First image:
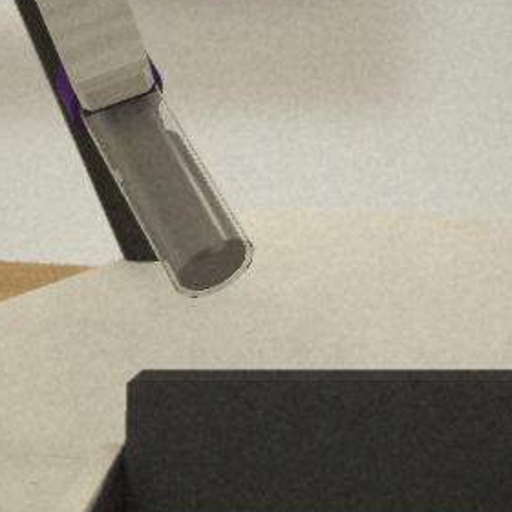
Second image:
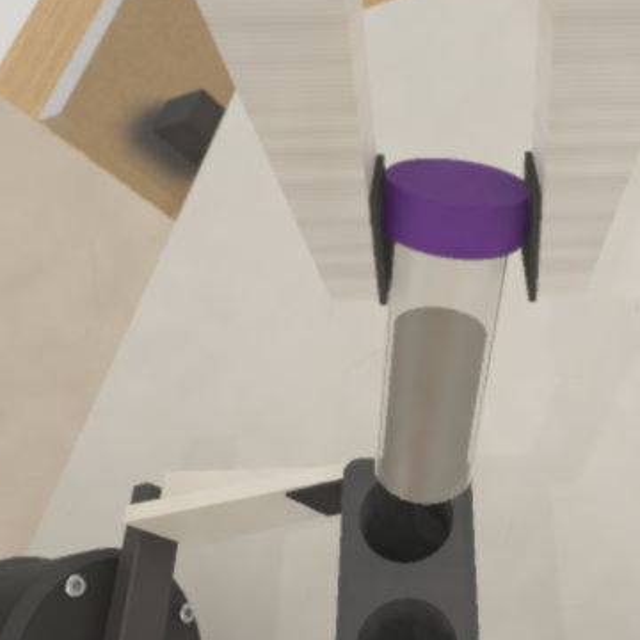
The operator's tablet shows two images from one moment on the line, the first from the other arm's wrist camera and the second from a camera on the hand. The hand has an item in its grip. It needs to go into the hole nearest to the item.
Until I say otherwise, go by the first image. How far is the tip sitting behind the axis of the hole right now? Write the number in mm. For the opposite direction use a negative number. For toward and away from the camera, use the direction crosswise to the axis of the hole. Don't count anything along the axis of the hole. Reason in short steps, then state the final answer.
The first image: tip at [217, 273], hole at [216, 381]
The second image: tip at [422, 474], hole at [406, 516]
Let g be the gap along the axis, d the offset away from the first image's camera, and s the offset to the right in the first image
s ≈ 0.0 mm
In the first image it looks 19.7 mm out along the axis: 0.98 g - 0.18 d = 19.7
In the second image it looks 3.4 mm across the axis (right is positive): 1.0 d - 0.04 s = 3.4
Solving: g = 20.7 mm, d = 3.4 mm
=> 3.4
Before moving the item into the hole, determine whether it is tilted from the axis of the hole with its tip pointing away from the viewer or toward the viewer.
Toward
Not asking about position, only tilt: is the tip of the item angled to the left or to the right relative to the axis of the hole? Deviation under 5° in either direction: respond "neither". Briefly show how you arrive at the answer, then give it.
Tip at [217, 273]
30 mm back along its center line: [146, 149]
If it were straight, that would be at [218, 121]
The difference has a component of 73.1 px to the left
At about 5.25 px/mm, that's 73.1 / 5.25 = 13.9 mm
Its rear end leans asin(13.9 / 30) = 28° that way, so its tip points to the right
=> Right
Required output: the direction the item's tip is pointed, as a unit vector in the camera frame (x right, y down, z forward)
[0.47, 0.85, -0.25]
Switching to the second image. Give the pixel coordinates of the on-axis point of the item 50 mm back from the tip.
[459, 180]
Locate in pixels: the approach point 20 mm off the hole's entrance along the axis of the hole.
[402, 476]
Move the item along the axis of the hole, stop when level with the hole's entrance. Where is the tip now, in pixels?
[424, 515]
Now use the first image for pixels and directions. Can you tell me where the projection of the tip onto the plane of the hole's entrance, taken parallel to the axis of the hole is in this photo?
[216, 385]
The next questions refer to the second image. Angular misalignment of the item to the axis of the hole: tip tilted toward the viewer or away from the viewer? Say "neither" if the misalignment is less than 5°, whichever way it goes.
Toward
